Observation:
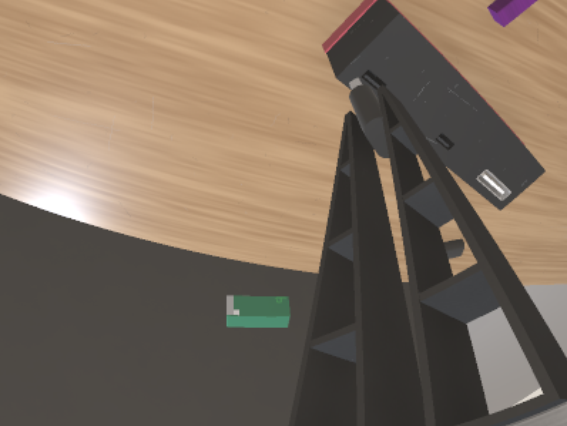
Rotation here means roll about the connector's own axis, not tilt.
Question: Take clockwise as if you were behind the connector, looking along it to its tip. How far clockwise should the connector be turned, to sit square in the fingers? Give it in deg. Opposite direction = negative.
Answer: -14
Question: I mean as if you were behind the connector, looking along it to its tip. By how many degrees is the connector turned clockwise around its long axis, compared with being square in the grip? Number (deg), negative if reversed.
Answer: 14
